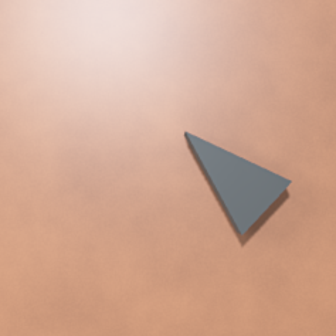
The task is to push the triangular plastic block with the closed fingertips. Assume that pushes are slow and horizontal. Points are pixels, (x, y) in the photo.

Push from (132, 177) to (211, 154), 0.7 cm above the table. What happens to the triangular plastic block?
It slides, and turns clockwise by about 30° (seen from above).
